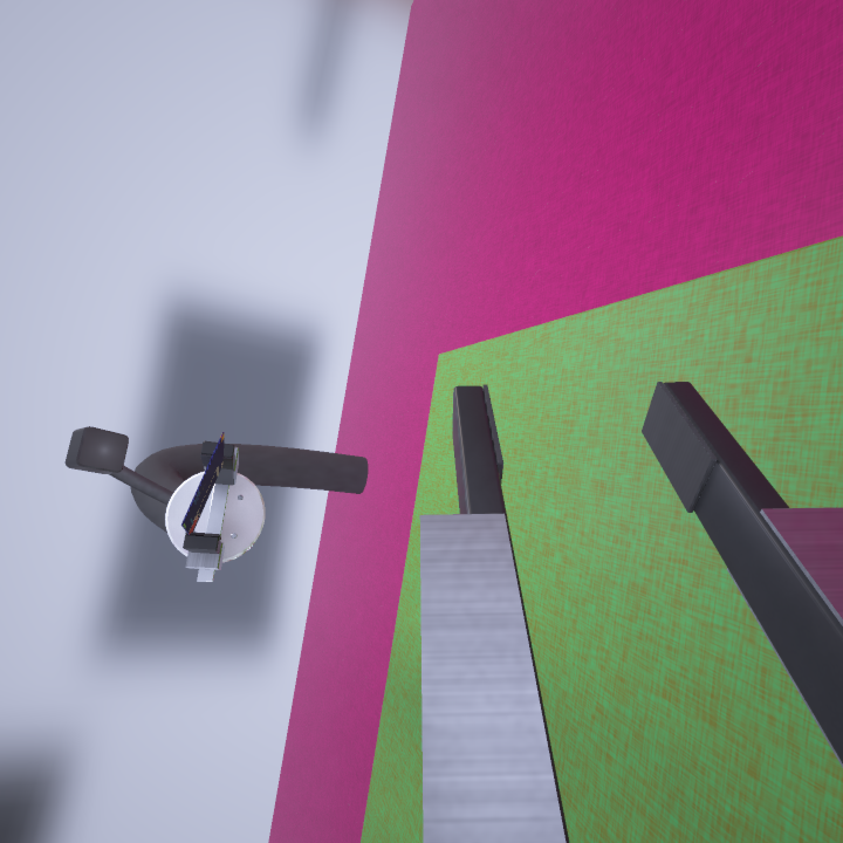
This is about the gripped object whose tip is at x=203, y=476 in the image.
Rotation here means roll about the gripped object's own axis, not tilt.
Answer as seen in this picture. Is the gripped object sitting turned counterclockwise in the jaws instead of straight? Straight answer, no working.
No

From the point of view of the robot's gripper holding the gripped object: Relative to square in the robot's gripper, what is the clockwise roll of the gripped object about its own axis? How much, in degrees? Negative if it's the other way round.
-13

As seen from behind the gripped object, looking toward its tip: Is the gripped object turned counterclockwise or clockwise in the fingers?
Counterclockwise
